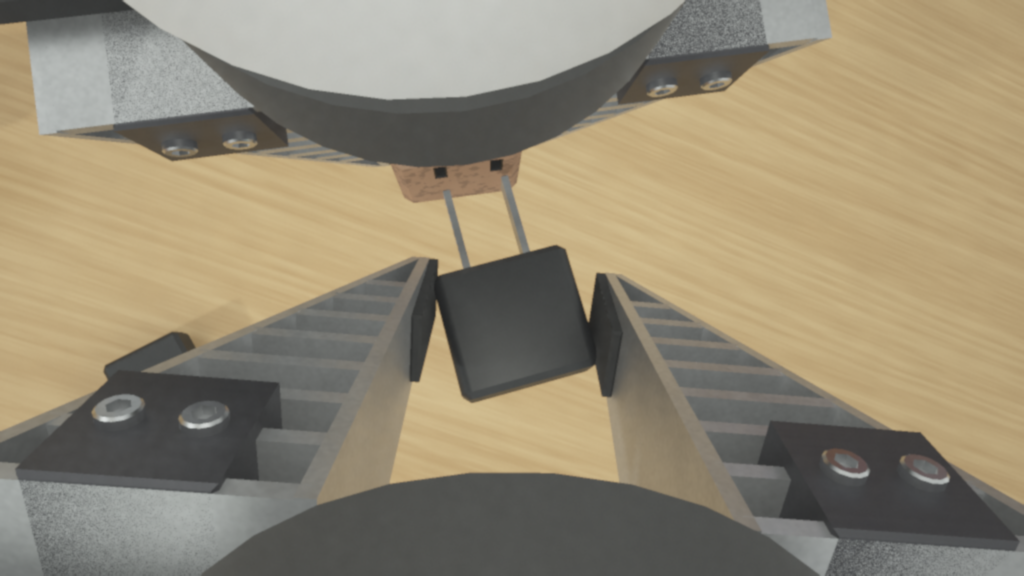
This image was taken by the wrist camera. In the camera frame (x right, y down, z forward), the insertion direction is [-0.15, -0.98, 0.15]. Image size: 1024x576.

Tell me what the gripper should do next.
Swing the grasped part's rear end 7° to the left and 4° away from the viewer, pivoting on its tip. Shift the grasped part 0.9 mm to the left and 5.8 mm away from the viewer. Then slide it straight in.
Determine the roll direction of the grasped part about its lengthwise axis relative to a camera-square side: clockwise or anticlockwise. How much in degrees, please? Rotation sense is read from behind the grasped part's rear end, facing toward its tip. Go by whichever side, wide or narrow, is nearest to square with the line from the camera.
4° clockwise
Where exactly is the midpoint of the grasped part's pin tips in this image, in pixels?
(475, 187)
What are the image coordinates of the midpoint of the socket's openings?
(468, 169)
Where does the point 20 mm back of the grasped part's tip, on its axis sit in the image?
(499, 273)
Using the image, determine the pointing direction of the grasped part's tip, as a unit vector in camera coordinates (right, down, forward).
[-0.27, -0.94, 0.21]
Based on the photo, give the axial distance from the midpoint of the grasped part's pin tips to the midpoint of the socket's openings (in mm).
6.2
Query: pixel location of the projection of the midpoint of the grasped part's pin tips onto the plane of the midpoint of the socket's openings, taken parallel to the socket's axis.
(471, 159)
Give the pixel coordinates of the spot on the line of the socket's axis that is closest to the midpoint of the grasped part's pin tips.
(472, 195)
